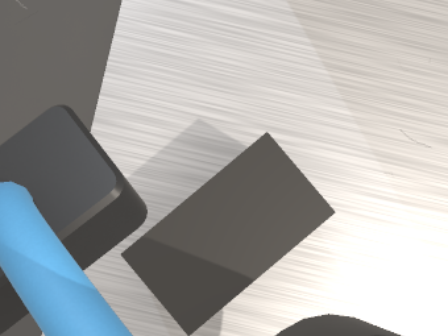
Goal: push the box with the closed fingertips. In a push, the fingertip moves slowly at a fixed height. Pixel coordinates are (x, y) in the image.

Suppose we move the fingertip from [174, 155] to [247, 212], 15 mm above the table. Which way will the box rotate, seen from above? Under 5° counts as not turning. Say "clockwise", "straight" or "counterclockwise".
clockwise

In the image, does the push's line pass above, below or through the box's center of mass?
Above it

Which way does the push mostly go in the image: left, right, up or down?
right
